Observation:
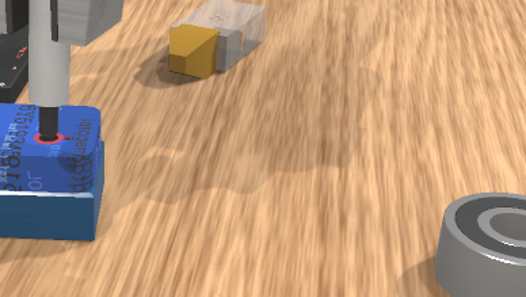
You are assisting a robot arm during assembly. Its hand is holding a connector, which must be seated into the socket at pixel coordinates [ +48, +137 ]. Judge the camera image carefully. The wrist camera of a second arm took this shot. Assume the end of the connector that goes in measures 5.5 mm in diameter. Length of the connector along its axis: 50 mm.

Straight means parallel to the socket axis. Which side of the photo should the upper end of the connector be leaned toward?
The left.
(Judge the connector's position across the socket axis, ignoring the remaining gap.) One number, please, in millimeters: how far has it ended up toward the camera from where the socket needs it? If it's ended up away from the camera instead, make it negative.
+21.4 mm
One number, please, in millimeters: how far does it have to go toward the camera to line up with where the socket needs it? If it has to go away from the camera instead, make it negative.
-21.4 mm
